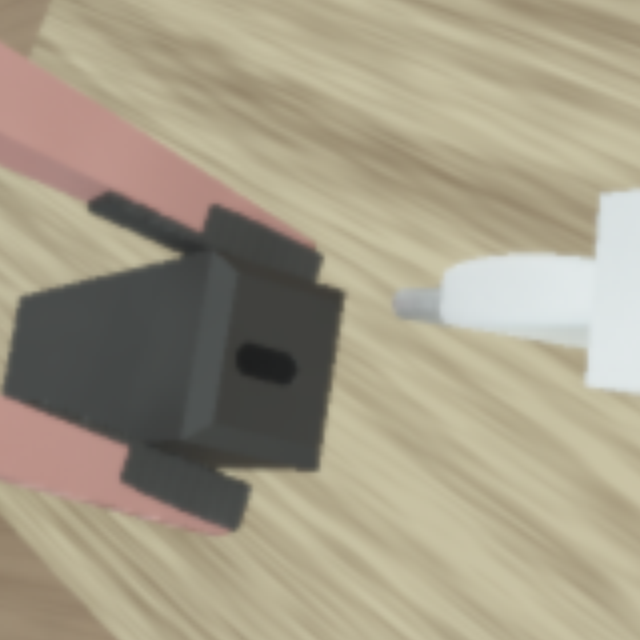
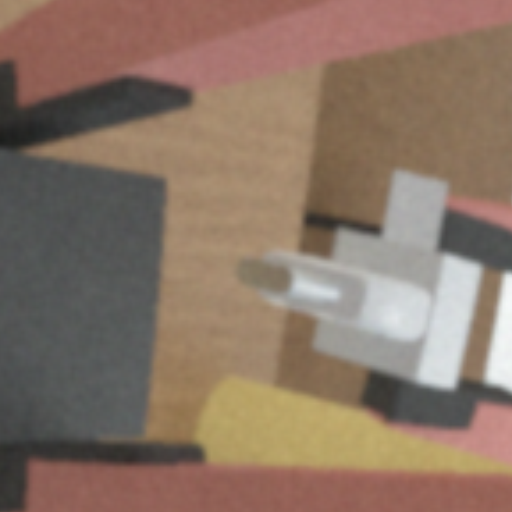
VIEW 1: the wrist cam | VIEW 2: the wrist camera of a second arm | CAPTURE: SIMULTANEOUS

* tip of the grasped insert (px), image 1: x=421, y=307
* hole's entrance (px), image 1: x=267, y=364
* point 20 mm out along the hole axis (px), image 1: x=370, y=354
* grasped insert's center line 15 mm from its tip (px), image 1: x=525, y=305
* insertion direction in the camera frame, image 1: [-0.57, -0.01, 0.82]
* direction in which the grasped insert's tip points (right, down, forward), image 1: [-0.60, -0.07, 0.80]
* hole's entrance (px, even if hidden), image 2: x=104, y=307
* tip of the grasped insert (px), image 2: x=264, y=275
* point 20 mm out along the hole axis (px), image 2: x=223, y=315
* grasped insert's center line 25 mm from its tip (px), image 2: x=359, y=298
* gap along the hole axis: 27.5 mm
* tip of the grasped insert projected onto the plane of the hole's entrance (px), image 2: x=108, y=258
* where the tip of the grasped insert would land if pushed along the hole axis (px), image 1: x=273, y=326
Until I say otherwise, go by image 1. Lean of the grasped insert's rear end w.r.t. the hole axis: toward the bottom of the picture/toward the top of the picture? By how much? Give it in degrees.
3.9 degrees down
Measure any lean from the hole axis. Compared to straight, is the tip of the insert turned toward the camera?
Yes
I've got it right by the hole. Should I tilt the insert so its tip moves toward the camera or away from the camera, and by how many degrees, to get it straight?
Tip away from the camera, 1.6°
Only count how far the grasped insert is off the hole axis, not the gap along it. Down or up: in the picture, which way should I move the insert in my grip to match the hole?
down
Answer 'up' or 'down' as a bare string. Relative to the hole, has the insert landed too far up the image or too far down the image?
up
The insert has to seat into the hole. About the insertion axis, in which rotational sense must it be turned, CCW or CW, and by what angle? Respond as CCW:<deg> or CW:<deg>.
CW:6.9
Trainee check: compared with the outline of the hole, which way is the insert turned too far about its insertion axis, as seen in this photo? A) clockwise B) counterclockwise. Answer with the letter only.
B
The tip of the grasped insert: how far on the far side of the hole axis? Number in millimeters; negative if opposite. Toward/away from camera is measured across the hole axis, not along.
1.5
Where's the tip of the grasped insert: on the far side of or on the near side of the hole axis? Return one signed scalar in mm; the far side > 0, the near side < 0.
1.5
